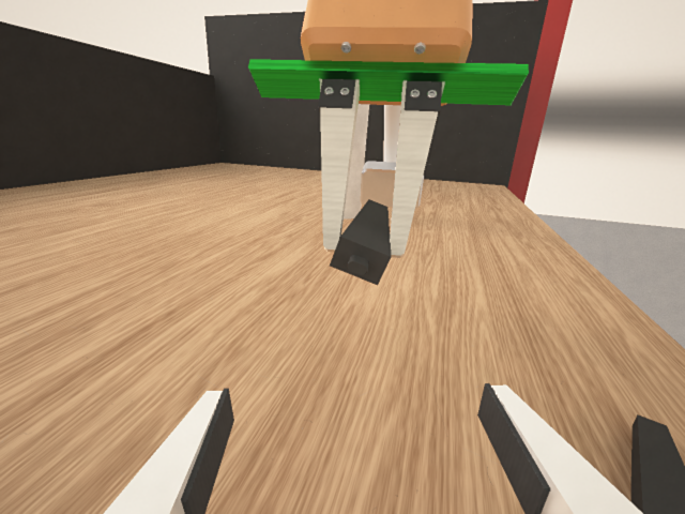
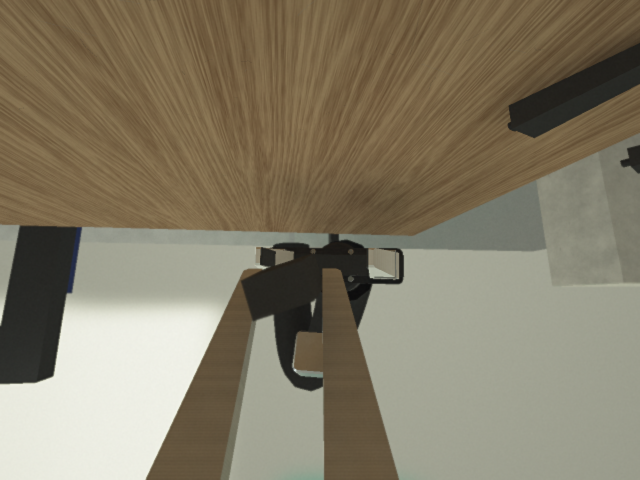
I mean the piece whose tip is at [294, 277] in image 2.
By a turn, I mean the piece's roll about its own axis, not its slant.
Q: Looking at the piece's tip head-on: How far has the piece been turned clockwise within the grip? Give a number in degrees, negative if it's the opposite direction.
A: +18
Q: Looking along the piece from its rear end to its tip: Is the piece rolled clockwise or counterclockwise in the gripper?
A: Counterclockwise
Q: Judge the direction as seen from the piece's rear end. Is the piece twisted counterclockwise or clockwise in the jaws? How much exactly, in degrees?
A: 18 degrees counterclockwise
